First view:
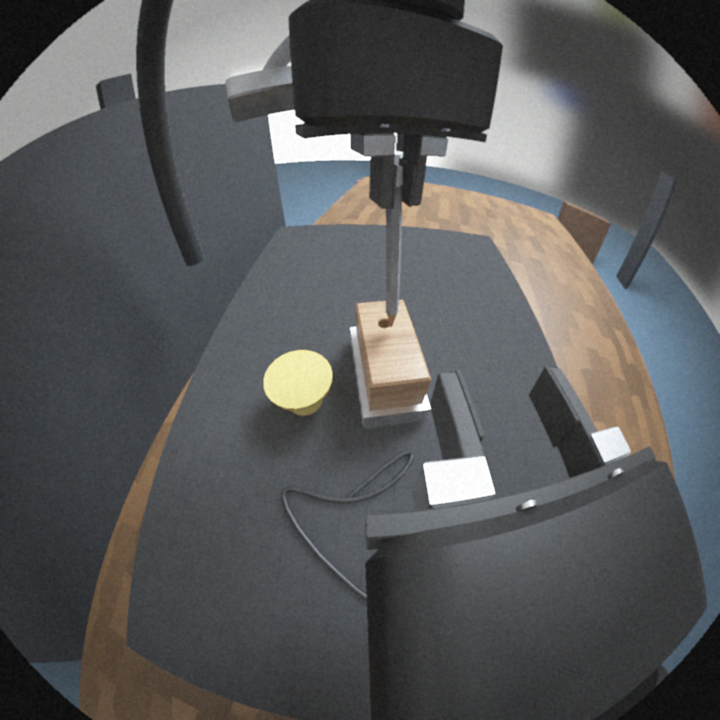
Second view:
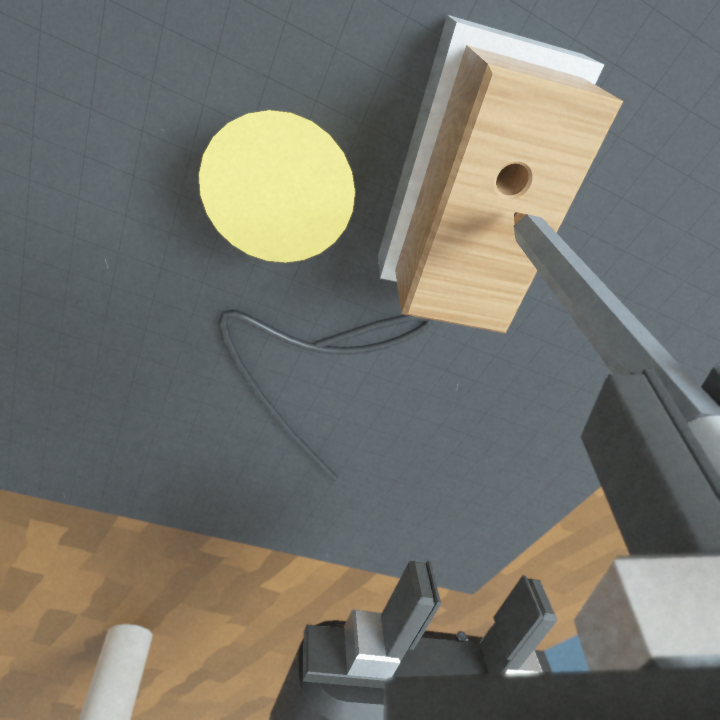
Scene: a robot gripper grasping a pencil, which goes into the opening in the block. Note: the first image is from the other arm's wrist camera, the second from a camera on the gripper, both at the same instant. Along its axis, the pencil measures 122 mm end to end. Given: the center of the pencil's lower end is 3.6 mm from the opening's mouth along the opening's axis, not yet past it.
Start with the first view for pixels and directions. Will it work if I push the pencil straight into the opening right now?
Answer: No. Tilt the pencil's rear end 3° right and 5° to the near side, pivoting on its leading end. Shift the pencil 6.1 mm left and 7.7 mm to the far side. Then guide it straight in.
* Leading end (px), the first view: (391, 327)
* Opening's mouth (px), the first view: (384, 322)
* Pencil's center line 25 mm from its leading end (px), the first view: (392, 301)
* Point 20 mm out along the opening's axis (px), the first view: (385, 304)
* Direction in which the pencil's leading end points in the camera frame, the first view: [0.06, 0.67, 0.74]
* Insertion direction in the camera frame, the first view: [0.03, 0.61, 0.79]
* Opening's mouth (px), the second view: (513, 181)
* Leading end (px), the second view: (515, 213)
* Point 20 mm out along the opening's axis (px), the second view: (529, 205)
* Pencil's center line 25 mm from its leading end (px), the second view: (538, 241)
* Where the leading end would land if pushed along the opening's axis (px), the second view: (513, 209)
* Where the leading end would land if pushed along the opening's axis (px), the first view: (391, 330)
